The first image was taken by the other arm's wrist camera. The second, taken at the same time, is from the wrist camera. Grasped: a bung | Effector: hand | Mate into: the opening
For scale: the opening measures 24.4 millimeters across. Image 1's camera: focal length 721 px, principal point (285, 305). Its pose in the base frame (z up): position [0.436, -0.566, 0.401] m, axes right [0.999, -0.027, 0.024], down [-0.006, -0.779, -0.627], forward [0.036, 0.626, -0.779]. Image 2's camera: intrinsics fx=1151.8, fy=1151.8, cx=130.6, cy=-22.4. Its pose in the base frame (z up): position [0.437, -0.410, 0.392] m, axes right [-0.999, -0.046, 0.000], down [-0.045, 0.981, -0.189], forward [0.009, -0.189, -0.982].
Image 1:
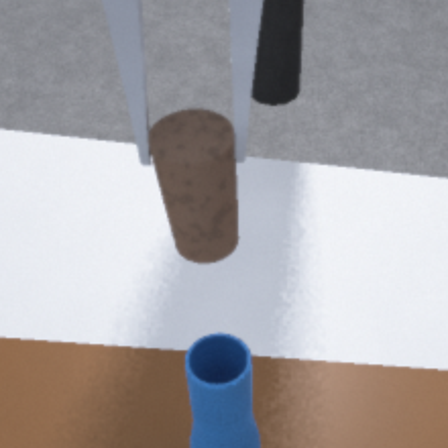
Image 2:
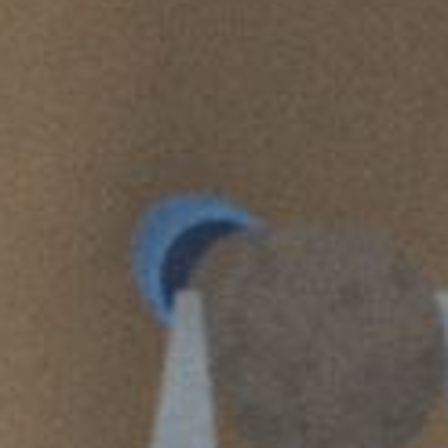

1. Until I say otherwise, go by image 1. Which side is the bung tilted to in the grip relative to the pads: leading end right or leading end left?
right

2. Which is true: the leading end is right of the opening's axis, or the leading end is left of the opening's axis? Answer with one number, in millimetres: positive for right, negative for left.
0

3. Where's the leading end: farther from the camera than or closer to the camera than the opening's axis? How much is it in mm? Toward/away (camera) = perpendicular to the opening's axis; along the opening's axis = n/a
closer, 1 mm
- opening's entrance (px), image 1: (218, 359)
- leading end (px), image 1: (206, 239)
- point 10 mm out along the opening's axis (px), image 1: (217, 345)
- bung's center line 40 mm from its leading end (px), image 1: (192, 145)
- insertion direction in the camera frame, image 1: [-0.02, 0.63, 0.78]
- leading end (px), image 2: (261, 306)
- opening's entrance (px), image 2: (219, 279)
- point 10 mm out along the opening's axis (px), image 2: (223, 283)
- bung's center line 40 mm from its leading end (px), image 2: (320, 340)
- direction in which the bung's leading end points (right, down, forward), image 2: [-0.04, 0.19, 0.98]
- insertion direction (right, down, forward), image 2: [0.00, 0.19, 0.98]
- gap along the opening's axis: 72 mm
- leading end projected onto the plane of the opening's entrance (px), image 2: (221, 273)
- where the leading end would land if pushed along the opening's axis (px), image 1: (217, 361)
